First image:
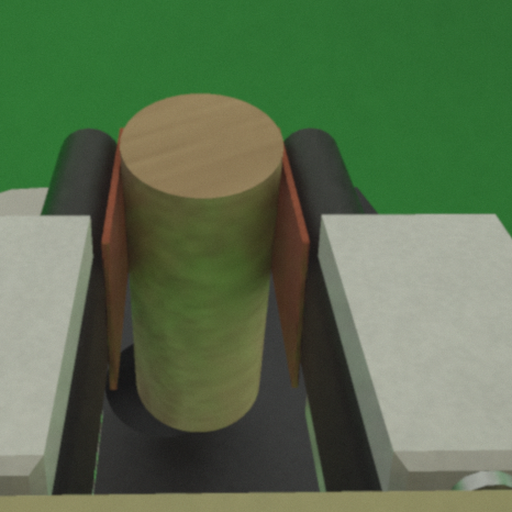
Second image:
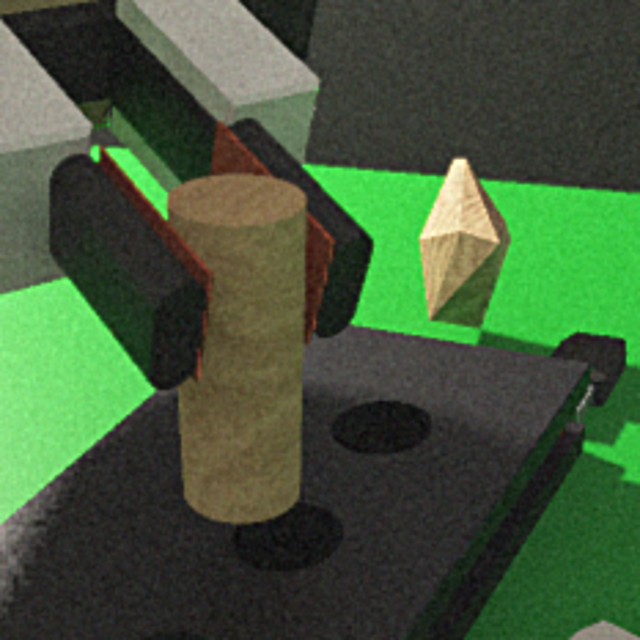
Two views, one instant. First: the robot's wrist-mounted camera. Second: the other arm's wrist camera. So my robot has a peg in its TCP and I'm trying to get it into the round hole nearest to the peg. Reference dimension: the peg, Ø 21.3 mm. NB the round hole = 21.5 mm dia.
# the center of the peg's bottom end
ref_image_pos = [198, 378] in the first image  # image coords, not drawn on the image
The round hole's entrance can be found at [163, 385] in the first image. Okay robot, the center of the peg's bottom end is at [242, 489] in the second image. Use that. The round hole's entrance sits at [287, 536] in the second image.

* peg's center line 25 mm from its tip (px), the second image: [239, 365]
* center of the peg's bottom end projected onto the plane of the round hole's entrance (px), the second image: [249, 535]
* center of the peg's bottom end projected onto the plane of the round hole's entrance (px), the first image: [192, 410]

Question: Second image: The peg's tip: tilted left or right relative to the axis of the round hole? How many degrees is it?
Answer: left, 6°

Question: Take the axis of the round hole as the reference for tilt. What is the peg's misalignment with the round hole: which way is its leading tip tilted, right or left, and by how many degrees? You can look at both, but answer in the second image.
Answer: Left, 6 degrees
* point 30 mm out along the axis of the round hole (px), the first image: [176, 286]
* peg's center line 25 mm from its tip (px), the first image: [199, 283]

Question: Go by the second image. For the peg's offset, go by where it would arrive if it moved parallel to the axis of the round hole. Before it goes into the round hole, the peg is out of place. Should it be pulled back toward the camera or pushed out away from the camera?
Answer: Pulled back

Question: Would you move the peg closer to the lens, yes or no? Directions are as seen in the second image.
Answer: Yes

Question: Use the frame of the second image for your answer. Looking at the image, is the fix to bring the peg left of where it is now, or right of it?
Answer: The fix is to bring it right.

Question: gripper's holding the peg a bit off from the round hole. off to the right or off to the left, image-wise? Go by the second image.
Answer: to the left
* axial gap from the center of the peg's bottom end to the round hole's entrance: 10.8 mm
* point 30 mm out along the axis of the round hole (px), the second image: [270, 395]
